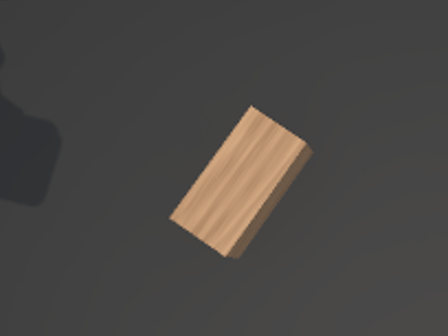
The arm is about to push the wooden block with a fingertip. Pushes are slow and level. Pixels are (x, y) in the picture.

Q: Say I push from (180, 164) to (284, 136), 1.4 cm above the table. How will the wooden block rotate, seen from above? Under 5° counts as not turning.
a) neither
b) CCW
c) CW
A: c
